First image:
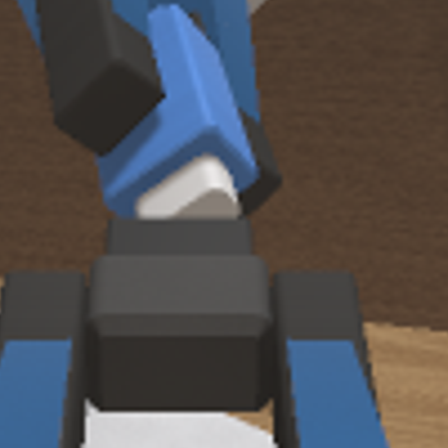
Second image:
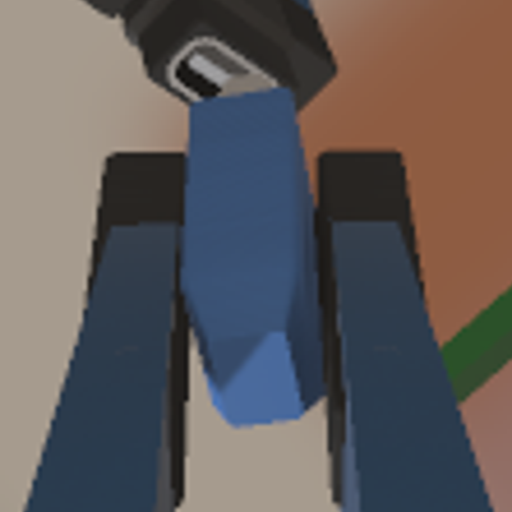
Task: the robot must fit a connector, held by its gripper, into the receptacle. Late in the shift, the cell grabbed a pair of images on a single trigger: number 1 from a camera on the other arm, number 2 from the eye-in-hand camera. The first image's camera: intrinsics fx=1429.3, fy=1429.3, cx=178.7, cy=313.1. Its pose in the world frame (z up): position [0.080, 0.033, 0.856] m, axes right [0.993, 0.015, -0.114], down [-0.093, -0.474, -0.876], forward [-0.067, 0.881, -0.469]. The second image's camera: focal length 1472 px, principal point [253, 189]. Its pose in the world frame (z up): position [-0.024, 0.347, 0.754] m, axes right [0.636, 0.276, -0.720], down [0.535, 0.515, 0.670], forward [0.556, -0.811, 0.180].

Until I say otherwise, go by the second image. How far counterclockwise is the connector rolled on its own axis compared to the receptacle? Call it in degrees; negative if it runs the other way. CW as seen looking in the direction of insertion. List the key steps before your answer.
Across its tip, its midline runs from [227, 124] to [279, 116]
Matched to the receptacle, that would run from [235, 136] to [271, 103]
So it's rolled about 37° clockwise
=> -37
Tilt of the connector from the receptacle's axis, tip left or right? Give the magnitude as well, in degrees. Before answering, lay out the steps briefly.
Tip at [253, 120]
30 mm back along its center line: [255, 276]
If it were straight, that would be at [305, 281]
The difference has a component of 46.4 px left
At about 9.63 px/mm, that's 46.4 / 9.63 = 4.8 mm
Its tail end leans asin(4.8 / 30) = 9° that way, so its tip points right
=> Right, 9°
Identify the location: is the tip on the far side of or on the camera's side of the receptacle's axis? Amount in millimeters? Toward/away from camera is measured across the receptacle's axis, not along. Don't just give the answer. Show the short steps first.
The second image: tip at [253, 120], receptacle at [224, 83]
The first image: tip at [191, 226], receptacle at [179, 253]
Let g be the gap along the axis, d the offset away from the second image's camera, and s the offset to the right in the second image
s ≈ 2.0 mm
In the second image it looks 5.2 mm out along the axis: 0.56 g + 0.83 d - 0.01 s = 5.2
In the first image it looks 1.6 mm across the axis (right is positive): 0.84 d + 0.54 s = 1.6
Solving: g = 8.4 mm, d = 0.6 mm
=> Far side, 0.6 mm
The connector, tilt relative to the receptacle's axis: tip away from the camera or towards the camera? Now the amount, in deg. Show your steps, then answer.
Tip at [253, 120]
30 mm back along its center line: [255, 276]
If it were straight, that would be at [305, 281]
The difference has a component of 16.4 px towards the camera
At about 7.14 px/mm, that's 16.4 / 7.14 = 2.3 mm
Its tail end leans asin(2.3 / 30) = 4° that way, so its tip points away from the camera
=> Away, 4°
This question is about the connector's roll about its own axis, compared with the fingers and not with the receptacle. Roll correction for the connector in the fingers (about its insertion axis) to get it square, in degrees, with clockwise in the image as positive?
10°
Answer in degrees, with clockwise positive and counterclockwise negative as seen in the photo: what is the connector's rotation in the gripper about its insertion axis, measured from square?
-10°
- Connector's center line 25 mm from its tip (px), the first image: [163, 119]
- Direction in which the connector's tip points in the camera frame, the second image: [-0.01, -0.58, 0.82]
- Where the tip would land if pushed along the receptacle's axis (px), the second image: [241, 82]
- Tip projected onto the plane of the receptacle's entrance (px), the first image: [191, 263]
